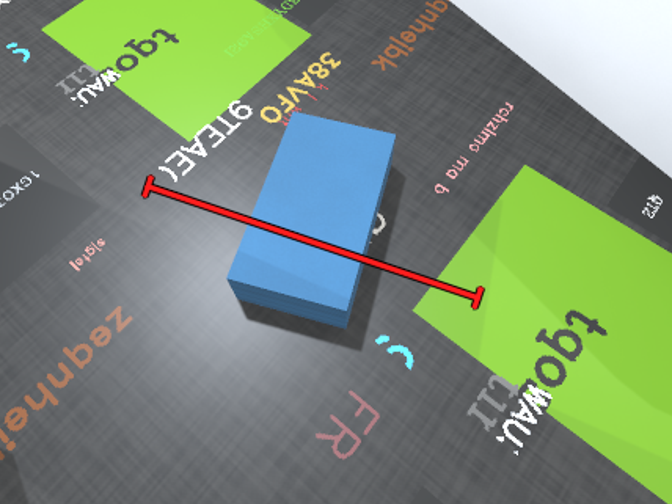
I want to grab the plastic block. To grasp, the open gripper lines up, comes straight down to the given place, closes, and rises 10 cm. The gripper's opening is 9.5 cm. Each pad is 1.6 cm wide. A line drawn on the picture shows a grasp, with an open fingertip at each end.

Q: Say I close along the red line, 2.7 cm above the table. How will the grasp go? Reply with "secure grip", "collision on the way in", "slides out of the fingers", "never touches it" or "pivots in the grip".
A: never touches it
